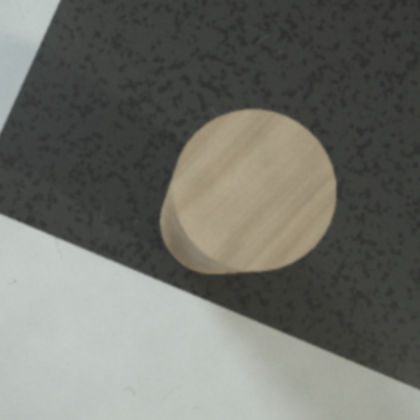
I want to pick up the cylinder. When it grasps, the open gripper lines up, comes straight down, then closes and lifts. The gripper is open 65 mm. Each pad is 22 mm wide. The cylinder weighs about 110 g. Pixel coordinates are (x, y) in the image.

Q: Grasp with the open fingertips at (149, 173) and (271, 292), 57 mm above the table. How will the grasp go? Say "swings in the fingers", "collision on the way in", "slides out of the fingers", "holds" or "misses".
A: holds
